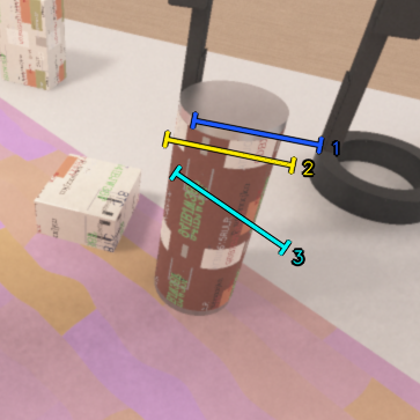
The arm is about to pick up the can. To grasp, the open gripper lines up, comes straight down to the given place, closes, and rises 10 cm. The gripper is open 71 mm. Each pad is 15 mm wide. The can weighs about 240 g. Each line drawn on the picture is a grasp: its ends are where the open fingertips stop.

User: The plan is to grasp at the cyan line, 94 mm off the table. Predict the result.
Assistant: A finger hits the can on the way in.
